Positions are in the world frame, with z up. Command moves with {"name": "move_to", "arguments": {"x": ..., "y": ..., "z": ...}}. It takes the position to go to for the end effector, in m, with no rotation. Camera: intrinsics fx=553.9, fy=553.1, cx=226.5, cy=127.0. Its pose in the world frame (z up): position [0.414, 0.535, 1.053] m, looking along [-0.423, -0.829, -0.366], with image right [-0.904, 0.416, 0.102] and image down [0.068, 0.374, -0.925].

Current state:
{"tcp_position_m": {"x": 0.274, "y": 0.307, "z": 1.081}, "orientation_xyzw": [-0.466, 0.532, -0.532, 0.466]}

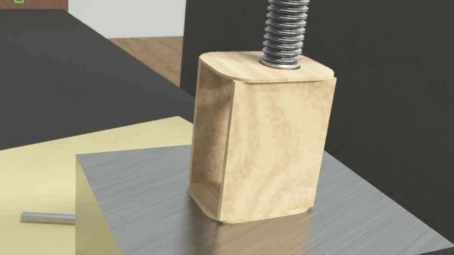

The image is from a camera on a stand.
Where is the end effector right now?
{"x": 0.274, "y": 0.307, "z": 1.081}
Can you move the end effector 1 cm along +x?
{"name": "move_to", "arguments": {"x": 0.284, "y": 0.307, "z": 1.081}}
